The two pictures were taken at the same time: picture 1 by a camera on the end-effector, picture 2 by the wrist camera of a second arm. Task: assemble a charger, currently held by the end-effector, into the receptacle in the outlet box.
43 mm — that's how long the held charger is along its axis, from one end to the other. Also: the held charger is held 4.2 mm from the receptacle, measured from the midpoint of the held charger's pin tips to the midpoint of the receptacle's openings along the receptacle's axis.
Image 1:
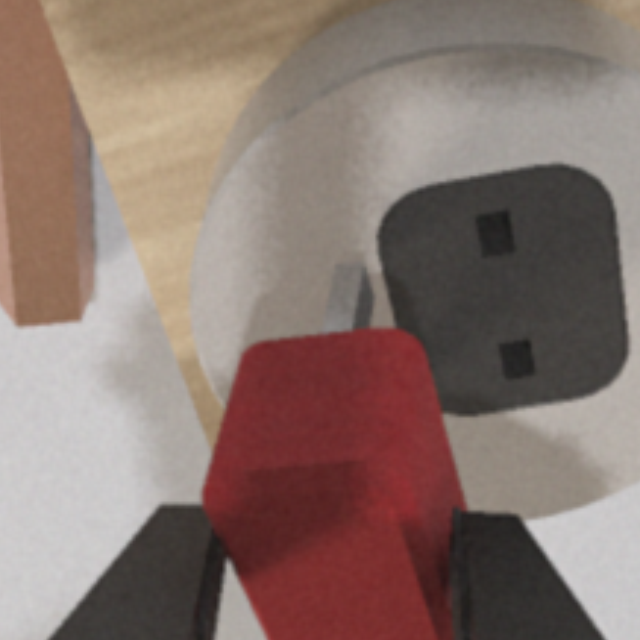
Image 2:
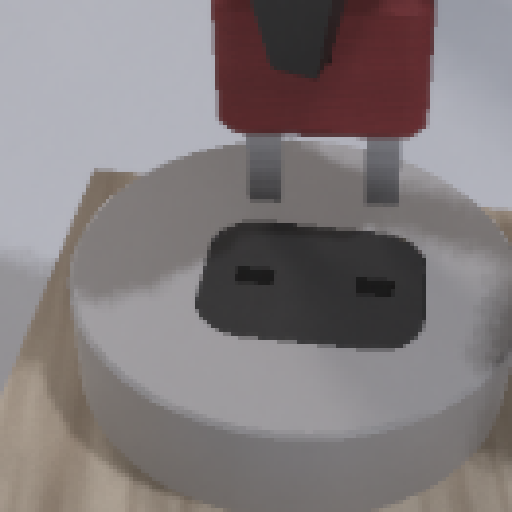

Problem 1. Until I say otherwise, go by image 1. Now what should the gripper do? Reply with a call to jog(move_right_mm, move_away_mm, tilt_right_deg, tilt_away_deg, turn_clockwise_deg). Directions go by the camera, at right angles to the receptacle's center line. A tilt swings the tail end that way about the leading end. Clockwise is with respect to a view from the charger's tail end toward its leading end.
jog(19.1, -2.2, 6, -4, 1)

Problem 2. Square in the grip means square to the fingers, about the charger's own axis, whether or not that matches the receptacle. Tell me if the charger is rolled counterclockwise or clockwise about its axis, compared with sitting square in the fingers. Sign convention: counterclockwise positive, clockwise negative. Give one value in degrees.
15
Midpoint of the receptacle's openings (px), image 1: [506, 299]
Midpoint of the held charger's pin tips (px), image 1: [374, 339]
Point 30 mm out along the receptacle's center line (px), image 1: [530, 440]
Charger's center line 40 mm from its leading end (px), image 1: [338, 570]
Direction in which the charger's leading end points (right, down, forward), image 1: [0.11, -0.61, 0.78]
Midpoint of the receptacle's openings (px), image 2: [314, 281]
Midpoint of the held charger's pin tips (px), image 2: [323, 200]
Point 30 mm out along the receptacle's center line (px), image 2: [324, 142]
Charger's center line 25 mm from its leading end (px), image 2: [324, 77]
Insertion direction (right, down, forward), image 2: [-0.07, 0.72, 0.69]
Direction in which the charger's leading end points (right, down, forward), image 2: [-0.02, 0.80, 0.60]
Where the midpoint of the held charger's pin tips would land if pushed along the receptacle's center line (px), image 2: [322, 217]
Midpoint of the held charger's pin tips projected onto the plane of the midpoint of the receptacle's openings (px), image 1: [374, 322]

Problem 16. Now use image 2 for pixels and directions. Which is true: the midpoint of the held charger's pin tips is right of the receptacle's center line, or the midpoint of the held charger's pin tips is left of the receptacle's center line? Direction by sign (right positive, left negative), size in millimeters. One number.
0.7
